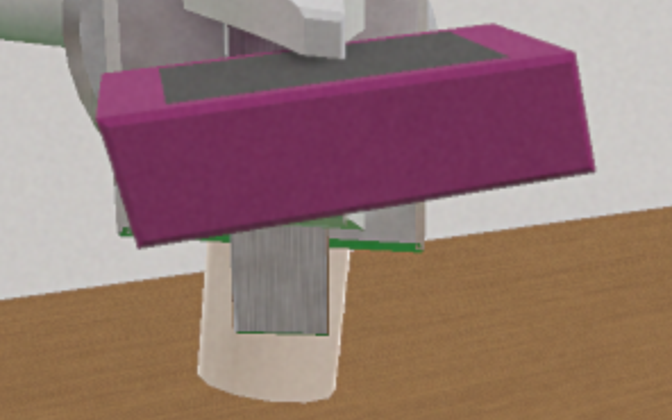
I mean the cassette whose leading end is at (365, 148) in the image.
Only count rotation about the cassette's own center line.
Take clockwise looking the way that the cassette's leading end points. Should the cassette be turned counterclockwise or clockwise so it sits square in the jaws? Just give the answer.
counterclockwise

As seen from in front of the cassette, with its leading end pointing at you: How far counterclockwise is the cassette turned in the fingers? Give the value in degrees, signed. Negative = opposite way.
+13

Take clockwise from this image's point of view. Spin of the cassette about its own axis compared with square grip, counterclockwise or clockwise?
counterclockwise
